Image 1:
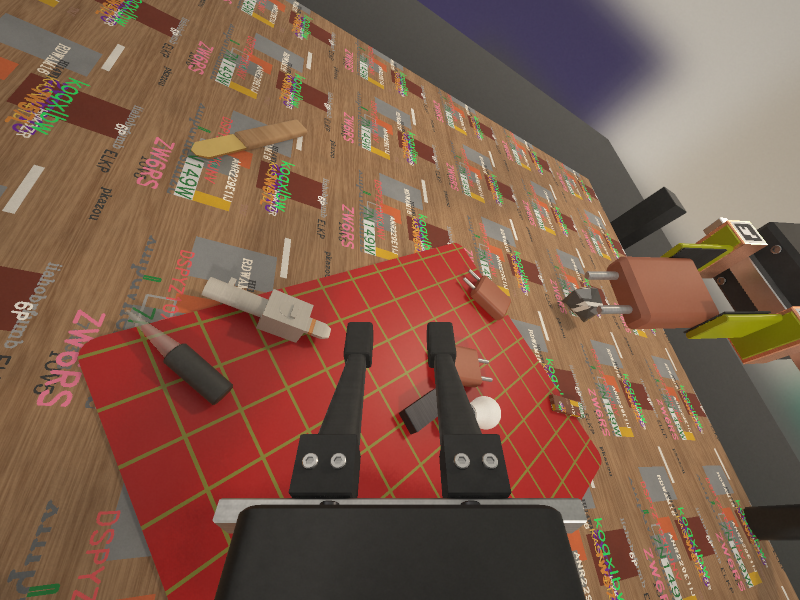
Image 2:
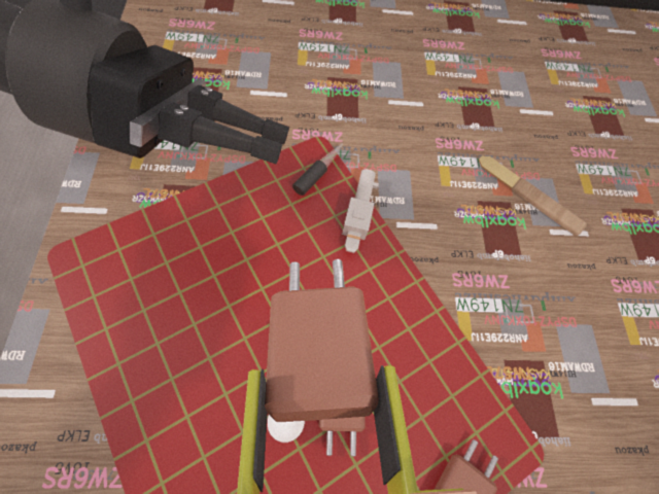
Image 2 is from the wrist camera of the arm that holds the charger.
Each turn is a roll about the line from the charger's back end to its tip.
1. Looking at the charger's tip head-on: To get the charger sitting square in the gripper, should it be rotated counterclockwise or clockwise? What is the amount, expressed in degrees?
counterclockwise, 5 degrees
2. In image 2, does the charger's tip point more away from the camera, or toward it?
away
